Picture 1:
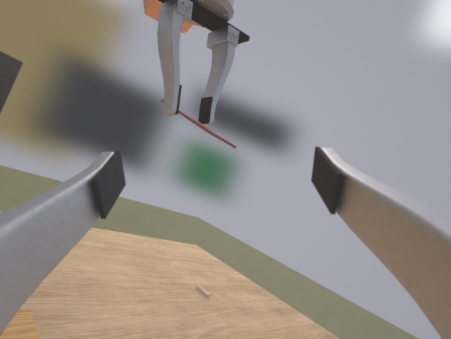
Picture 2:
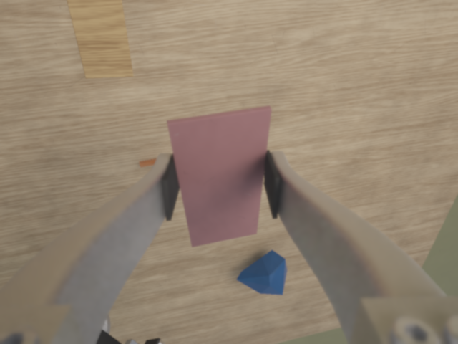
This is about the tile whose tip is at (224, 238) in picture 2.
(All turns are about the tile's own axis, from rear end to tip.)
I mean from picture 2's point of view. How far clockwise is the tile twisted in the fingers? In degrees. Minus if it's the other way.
-12
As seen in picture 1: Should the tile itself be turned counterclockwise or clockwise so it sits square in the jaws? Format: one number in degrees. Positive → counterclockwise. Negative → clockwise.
12
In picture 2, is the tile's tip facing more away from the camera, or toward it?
away
